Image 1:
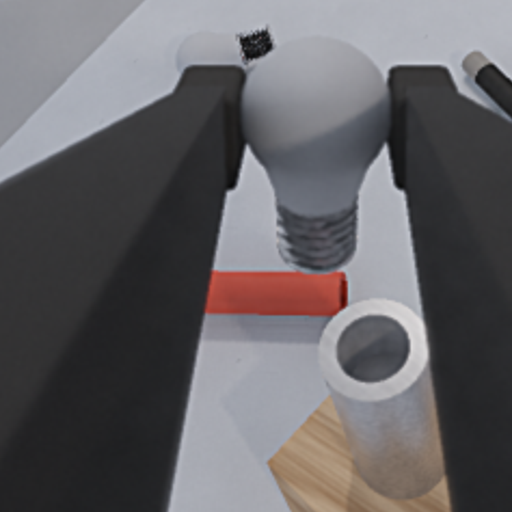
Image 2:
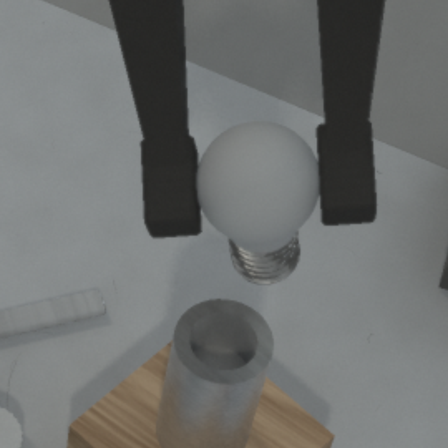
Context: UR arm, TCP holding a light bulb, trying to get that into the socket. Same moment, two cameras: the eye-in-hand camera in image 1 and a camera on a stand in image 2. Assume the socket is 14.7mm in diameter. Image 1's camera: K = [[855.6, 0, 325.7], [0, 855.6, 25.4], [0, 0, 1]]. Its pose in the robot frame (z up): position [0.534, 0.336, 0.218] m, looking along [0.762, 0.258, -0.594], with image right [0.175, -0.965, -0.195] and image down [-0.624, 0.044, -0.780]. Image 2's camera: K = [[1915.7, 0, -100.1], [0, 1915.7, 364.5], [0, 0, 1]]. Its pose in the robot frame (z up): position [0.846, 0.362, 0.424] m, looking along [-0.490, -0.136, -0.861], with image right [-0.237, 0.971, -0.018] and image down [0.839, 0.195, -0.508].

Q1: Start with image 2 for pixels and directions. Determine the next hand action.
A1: Swing the light bulb's rear end 9.7° right and 7.7° farther from the camera, pivoting on its bottom. Move the light bulb 4.0 mm left and 1.4 mm closer to the camera. Then guide it straight in.
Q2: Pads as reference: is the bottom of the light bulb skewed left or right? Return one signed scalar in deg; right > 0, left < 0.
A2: 0.0
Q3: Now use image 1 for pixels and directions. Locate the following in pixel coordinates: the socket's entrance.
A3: (372, 347)
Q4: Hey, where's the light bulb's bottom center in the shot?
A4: (317, 245)
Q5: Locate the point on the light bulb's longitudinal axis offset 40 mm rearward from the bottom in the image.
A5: (315, 51)
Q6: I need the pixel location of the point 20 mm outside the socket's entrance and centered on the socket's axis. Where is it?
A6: (354, 285)
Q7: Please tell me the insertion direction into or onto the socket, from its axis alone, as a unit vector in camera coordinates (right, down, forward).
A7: [0.19, 0.78, 0.59]
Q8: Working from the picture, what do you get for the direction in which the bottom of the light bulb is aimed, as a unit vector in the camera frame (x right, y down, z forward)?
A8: [0.00, 0.85, 0.53]
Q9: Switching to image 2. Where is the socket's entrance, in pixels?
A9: (223, 341)
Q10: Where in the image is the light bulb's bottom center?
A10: (265, 256)
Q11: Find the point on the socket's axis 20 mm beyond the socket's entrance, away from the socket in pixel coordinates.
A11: (235, 291)
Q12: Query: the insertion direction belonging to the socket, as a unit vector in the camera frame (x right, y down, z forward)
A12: [0.02, 0.51, 0.86]
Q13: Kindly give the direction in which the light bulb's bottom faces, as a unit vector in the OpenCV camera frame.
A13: [0.22, 0.43, 0.88]
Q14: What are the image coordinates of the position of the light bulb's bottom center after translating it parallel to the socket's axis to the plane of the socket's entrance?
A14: (243, 340)
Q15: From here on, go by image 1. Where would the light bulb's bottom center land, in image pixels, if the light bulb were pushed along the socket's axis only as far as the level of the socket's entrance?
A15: (351, 351)
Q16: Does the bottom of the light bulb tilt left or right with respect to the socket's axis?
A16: left
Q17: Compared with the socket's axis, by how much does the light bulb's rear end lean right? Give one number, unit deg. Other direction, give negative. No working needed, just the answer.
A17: 12.1
